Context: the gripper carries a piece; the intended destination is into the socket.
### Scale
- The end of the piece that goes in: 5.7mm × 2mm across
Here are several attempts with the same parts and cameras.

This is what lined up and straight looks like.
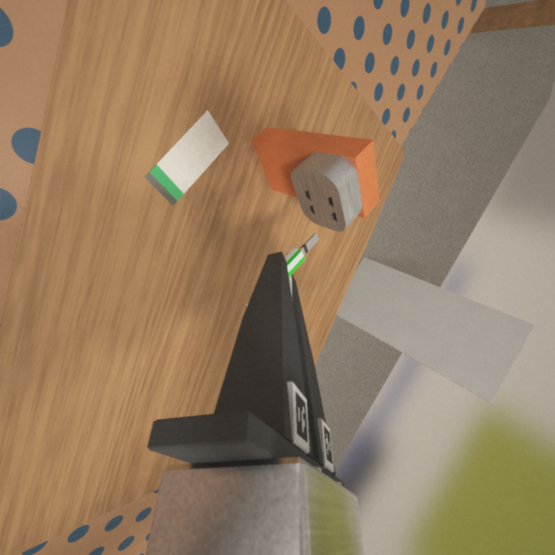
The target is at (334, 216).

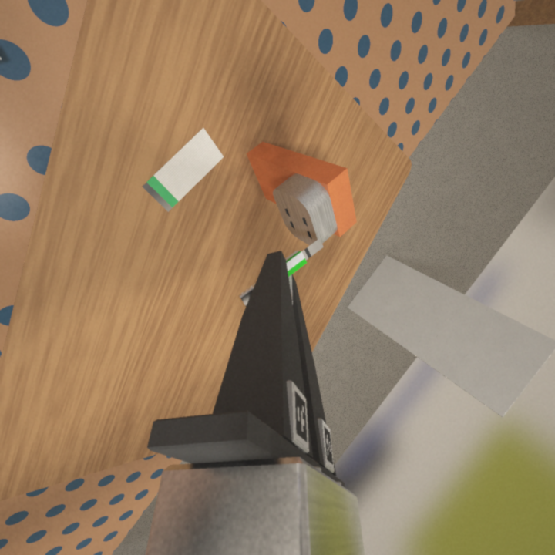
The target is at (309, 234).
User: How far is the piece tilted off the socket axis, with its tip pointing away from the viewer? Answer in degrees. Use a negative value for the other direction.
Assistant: 8
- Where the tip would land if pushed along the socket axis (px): (326, 236)
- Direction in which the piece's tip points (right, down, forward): [0.75, -0.56, 0.35]
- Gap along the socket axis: 5.1 mm

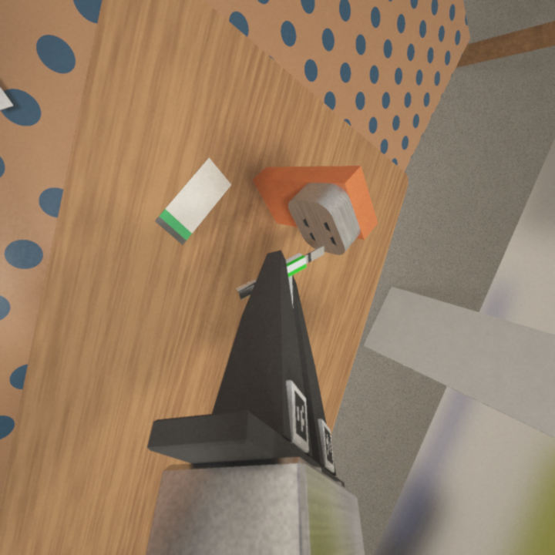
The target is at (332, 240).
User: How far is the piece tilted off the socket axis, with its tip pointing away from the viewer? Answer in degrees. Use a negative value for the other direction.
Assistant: 7
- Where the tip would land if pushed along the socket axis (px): (333, 236)
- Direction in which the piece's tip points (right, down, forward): [0.81, -0.44, 0.40]
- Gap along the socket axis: 10.9 mm

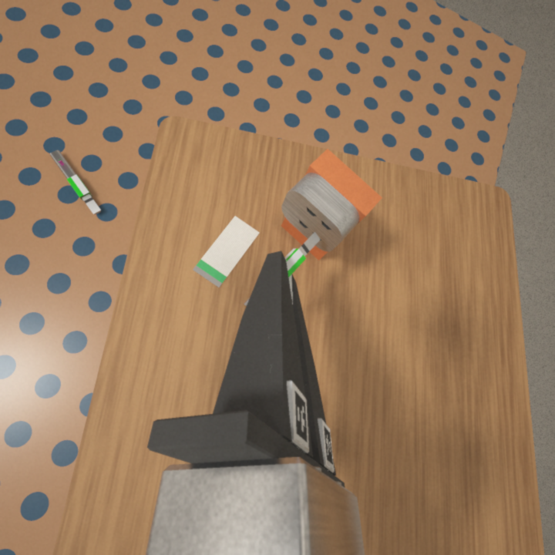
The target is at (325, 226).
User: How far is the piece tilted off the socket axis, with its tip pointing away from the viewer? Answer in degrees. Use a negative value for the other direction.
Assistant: 0
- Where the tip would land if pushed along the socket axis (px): (322, 228)
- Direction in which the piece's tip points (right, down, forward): [0.65, -0.70, 0.29]
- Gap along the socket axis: 5.7 mm

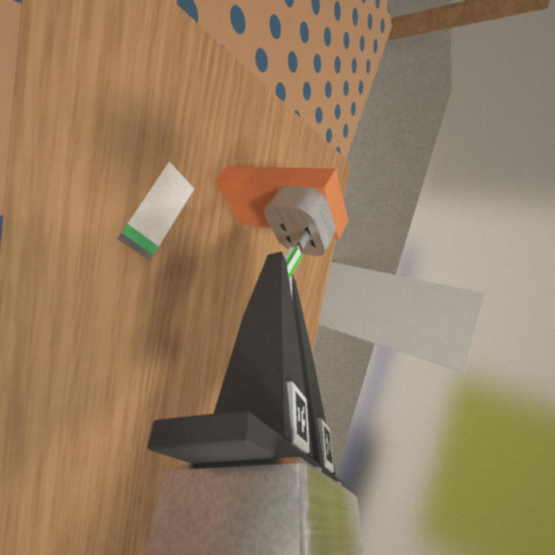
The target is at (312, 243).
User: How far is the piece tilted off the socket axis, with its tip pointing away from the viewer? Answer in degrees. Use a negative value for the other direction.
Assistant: 6
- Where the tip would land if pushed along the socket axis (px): (307, 233)
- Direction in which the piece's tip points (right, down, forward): [0.46, -0.74, 0.48]
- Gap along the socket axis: 0.4 mm

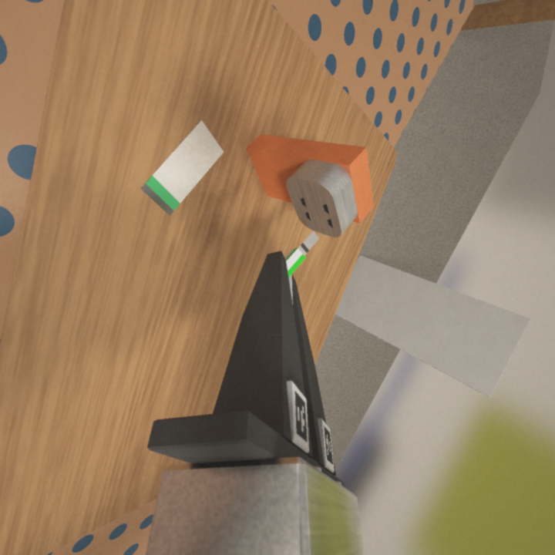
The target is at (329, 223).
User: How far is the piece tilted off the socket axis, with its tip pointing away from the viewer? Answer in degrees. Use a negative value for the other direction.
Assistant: 0
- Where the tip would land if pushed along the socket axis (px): (329, 219)
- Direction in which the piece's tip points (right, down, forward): [0.63, -0.71, 0.30]
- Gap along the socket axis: 13.2 mm

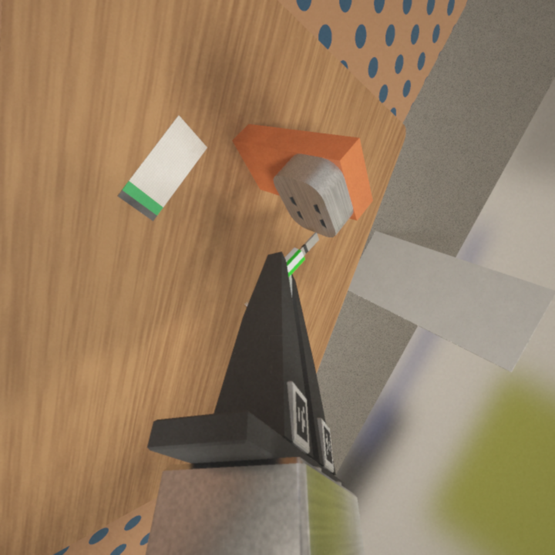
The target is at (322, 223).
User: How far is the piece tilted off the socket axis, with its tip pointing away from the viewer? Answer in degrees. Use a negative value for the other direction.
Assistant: 5
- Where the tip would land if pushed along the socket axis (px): (320, 230)
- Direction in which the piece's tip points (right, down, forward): [0.65, -0.70, 0.29]
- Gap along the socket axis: 3.7 mm

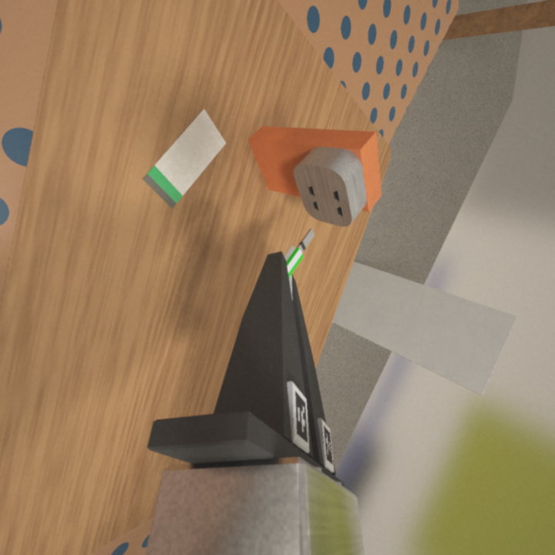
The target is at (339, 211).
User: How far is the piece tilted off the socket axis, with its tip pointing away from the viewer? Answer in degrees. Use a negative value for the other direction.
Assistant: -2
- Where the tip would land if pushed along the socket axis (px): (330, 209)
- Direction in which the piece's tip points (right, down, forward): [0.56, -0.78, 0.30]
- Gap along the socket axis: 18.6 mm
